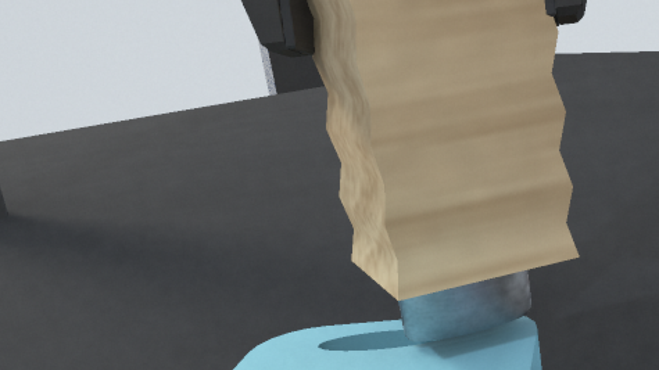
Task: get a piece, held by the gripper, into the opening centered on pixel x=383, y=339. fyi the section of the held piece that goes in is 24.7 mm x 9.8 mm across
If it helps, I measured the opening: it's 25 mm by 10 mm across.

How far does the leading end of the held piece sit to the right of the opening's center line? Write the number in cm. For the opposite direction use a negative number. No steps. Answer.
1.61
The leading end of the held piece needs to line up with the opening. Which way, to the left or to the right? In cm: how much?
left, 1.61 cm
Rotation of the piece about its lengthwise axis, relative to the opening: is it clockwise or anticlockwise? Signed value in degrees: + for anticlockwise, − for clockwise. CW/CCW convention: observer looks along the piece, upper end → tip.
28
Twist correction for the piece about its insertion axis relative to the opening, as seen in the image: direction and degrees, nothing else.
clockwise 28°
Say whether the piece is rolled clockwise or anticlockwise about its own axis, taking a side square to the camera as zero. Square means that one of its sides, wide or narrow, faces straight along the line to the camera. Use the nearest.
anticlockwise
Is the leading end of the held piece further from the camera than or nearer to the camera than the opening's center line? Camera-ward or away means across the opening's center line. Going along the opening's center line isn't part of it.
nearer
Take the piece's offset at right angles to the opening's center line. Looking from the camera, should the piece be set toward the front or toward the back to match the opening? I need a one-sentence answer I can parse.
It should be set toward the back.
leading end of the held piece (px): (469,324)
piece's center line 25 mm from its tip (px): (450,188)
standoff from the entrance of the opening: 0.16 cm
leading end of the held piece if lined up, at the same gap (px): (381,331)
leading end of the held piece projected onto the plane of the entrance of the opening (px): (471,332)
